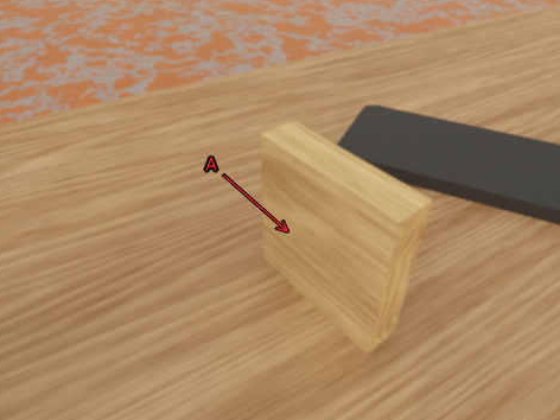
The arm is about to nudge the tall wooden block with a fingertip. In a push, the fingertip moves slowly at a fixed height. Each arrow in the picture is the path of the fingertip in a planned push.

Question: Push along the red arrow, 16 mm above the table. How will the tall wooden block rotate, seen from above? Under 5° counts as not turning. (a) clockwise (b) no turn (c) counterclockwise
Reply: b
